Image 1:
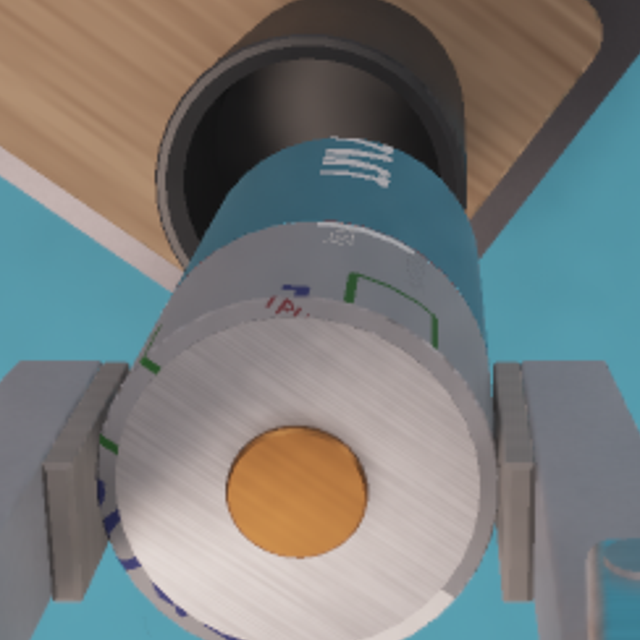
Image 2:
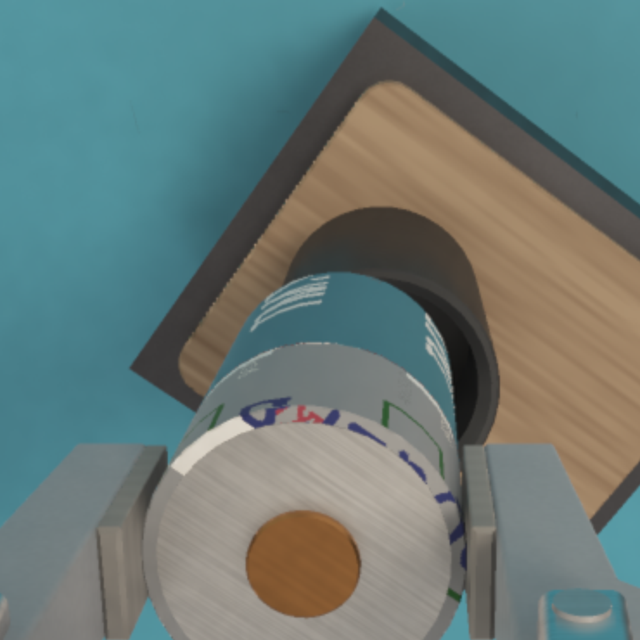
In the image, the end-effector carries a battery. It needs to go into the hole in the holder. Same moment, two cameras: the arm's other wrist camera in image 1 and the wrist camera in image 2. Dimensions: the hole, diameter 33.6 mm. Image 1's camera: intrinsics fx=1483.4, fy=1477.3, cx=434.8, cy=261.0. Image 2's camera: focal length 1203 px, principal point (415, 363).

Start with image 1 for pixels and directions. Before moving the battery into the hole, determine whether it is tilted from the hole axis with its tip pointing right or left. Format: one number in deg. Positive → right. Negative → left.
-1

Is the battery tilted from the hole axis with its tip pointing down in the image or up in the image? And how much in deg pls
Up, 1 deg

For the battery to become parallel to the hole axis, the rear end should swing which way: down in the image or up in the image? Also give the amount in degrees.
Up, 1 deg

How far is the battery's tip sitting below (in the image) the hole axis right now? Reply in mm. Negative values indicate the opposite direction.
6.6
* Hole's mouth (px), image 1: (310, 190)
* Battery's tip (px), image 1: (342, 270)
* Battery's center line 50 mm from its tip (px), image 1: (308, 435)
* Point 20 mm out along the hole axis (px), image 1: (294, 229)
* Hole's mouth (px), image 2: (376, 390)
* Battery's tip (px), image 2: (340, 379)
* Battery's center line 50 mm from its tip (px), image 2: (312, 517)
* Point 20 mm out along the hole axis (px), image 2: (373, 434)
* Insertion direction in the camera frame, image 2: [-0.01, -0.30, 0.95]
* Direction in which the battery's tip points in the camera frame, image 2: [0.00, -0.29, 0.96]
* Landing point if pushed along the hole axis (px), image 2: (344, 351)
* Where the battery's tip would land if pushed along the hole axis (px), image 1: (350, 239)

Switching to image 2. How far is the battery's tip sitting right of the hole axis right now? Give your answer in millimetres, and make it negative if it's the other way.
-5.7

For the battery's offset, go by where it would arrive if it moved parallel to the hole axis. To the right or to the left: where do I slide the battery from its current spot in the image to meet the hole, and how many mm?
To the right, 5.7 mm

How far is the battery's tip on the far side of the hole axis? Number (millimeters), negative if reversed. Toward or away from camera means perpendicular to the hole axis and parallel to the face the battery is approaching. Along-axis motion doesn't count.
-6.0

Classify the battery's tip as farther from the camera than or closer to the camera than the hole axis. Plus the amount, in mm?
Closer, 6.0 mm
